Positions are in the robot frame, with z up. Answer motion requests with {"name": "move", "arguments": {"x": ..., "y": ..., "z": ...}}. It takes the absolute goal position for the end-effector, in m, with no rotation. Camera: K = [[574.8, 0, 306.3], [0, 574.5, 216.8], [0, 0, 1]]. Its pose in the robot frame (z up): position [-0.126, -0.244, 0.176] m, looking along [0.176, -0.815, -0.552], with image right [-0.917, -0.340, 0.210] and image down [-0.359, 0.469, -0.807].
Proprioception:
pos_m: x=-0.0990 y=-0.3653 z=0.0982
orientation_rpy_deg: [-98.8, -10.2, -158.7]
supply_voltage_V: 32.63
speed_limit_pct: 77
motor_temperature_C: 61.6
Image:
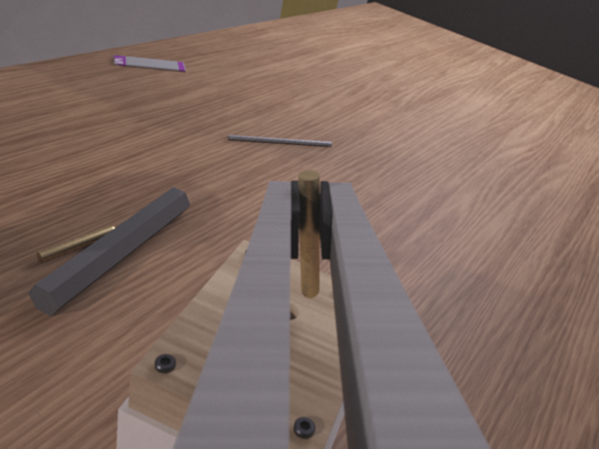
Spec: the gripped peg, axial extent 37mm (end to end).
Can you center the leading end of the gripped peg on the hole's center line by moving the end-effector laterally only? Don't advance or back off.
{"name": "move", "arguments": {"x": -0.0947, "y": -0.3609, "z": 0.0982}}
